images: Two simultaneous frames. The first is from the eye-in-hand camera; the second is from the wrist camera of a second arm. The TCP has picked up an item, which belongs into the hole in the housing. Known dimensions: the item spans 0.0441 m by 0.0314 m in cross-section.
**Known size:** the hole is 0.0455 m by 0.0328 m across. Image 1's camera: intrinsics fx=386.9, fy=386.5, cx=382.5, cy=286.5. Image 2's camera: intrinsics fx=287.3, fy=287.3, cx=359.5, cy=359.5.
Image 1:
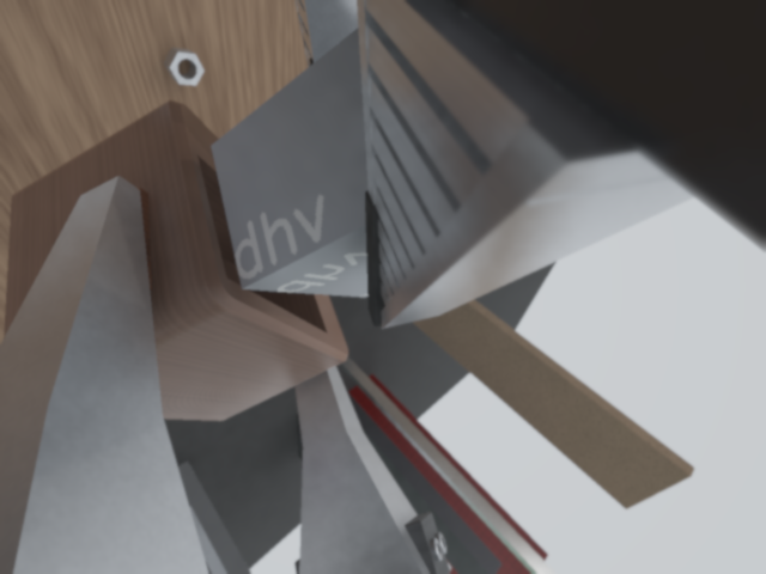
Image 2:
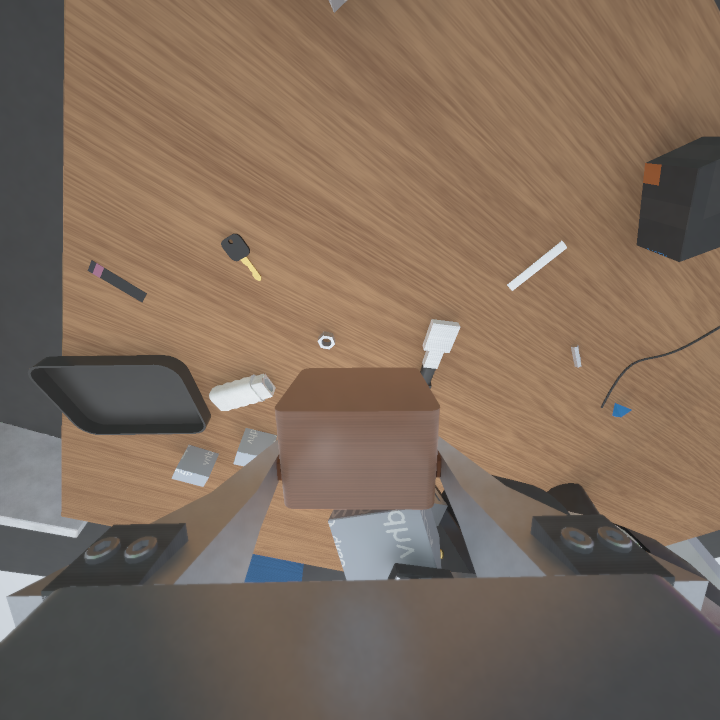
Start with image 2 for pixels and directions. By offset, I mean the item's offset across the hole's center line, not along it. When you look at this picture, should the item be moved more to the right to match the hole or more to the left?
left

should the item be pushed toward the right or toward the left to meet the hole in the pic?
toward the left

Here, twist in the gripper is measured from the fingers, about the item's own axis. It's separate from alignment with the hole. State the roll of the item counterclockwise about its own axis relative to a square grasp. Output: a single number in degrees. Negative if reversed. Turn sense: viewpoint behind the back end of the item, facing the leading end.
+22

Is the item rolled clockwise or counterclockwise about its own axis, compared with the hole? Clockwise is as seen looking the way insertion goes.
counterclockwise

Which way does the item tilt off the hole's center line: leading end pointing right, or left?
left

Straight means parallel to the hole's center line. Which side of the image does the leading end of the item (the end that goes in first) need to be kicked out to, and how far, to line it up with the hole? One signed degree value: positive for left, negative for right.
-16°

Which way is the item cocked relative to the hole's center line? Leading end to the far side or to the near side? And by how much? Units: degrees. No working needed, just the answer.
11° to the far side

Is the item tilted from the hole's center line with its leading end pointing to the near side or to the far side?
far side
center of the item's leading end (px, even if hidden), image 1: [299, 234]
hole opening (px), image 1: [271, 256]
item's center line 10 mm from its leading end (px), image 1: [331, 217]
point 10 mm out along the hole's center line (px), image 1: [305, 238]
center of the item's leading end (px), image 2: [376, 494]
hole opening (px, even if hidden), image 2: [372, 477]
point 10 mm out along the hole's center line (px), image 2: [372, 494]
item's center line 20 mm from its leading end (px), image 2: [388, 530]
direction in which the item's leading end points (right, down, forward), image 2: [-0.29, -0.96, -0.05]
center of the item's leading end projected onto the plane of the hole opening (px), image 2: [376, 477]
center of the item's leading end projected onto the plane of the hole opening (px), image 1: [266, 252]
